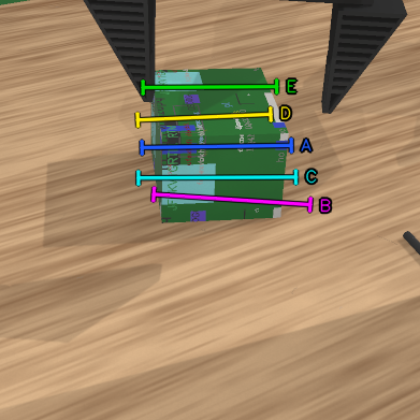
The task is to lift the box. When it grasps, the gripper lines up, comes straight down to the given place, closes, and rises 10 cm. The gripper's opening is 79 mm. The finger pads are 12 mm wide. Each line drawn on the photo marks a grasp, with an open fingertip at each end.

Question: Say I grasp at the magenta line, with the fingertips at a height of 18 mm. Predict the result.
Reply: It slips out as the fingers close.
